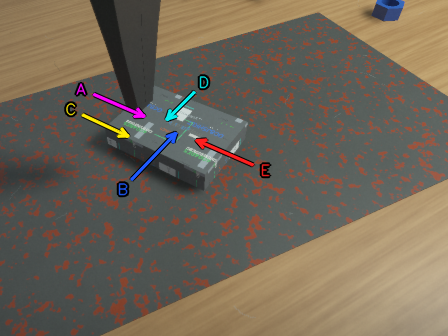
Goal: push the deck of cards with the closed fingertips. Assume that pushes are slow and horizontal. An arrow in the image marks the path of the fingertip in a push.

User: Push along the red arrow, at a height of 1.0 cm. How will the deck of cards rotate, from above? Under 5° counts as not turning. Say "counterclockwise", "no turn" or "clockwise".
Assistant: no turn
